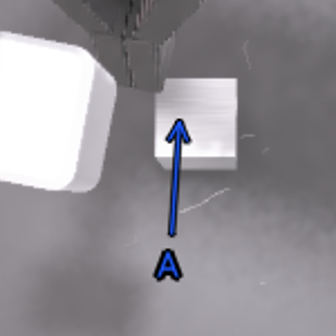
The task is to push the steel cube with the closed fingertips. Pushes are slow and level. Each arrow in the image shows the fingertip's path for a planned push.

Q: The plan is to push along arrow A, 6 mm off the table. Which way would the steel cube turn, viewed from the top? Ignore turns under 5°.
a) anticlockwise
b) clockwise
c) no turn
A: b
